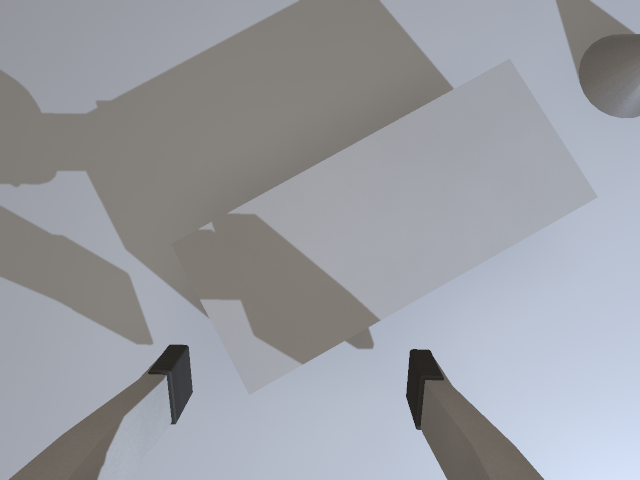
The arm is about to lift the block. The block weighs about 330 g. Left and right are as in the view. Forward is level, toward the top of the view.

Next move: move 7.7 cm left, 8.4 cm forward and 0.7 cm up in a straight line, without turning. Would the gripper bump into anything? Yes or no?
Yes
